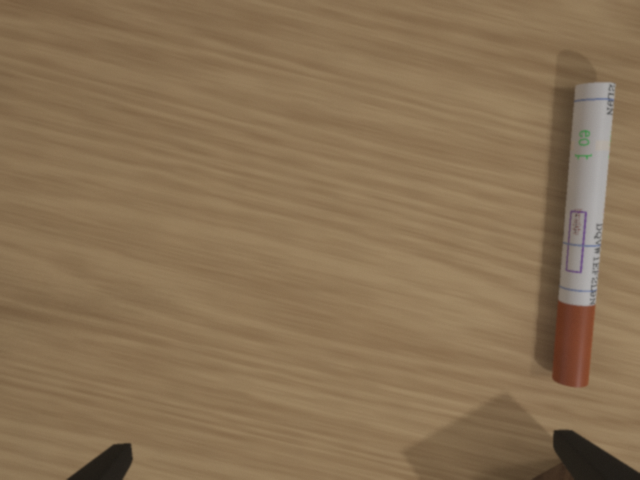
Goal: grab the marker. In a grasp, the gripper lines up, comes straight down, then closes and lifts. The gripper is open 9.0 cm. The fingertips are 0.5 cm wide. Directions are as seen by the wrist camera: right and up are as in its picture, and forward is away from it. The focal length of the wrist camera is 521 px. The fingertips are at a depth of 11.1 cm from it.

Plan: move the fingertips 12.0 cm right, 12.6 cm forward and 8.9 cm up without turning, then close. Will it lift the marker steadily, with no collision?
Yes

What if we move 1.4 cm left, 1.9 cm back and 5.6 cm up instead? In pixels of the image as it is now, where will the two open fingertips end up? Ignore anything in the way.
(18, 184) and (522, 163)
